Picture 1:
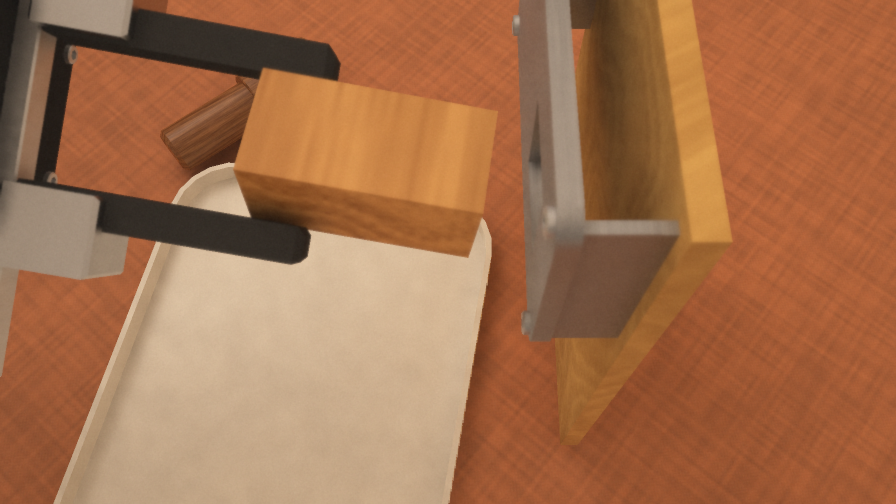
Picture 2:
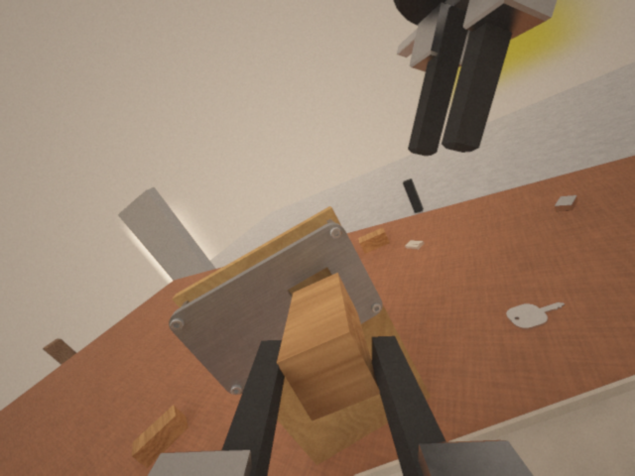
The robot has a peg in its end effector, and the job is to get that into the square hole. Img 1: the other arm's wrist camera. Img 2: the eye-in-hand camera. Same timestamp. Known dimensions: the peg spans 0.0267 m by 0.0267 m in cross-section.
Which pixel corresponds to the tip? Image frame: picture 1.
(482, 187)

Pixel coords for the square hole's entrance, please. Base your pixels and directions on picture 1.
(535, 179)

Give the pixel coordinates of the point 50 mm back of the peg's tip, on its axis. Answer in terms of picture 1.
(277, 150)

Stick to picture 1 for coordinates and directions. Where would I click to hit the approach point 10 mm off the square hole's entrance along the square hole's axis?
(494, 179)

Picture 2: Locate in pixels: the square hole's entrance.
(318, 296)

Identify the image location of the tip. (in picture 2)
(325, 303)

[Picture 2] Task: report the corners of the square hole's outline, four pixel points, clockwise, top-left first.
(286, 290), (327, 266), (347, 301), (309, 324)

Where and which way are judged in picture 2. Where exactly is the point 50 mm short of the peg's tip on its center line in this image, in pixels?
(329, 368)

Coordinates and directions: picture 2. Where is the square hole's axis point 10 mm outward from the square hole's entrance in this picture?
(321, 304)

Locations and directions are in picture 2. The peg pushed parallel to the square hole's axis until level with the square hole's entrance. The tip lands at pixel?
(321, 292)

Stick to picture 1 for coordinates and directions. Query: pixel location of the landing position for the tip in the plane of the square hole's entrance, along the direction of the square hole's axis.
(535, 187)

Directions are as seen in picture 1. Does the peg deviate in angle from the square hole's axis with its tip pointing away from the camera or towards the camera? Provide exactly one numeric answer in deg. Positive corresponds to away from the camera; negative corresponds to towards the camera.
2.3

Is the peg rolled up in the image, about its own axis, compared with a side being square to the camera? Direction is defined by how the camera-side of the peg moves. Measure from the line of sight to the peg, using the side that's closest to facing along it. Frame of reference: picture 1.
Yes

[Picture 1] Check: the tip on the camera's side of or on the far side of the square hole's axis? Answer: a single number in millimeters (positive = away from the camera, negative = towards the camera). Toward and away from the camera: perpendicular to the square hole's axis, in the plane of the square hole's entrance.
-2.5

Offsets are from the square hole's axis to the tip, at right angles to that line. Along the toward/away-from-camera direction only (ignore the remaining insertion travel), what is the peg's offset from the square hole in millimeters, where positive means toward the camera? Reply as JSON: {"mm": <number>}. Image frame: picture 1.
{"mm": 2.5}

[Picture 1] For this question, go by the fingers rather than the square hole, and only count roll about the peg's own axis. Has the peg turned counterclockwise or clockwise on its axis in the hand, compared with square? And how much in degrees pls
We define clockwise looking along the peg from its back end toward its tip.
Counterclockwise, 23.6°

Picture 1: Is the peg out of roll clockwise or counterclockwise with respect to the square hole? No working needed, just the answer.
Clockwise

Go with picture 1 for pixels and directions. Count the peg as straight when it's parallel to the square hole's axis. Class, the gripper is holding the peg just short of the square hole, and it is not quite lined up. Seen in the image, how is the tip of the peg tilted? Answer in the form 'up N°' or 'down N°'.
down 10.0°

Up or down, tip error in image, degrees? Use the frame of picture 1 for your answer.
Down 10.0°
